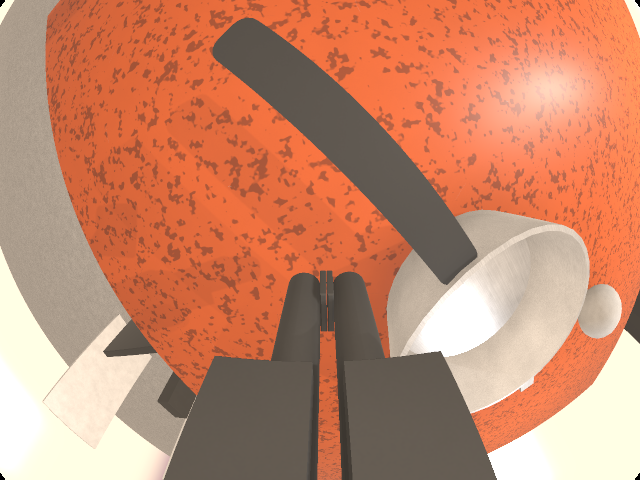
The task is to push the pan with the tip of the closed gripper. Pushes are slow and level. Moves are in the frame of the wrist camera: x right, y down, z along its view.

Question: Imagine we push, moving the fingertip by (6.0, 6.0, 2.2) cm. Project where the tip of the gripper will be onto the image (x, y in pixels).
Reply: (423, 372)

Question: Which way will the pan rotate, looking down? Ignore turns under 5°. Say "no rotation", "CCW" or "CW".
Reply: CCW
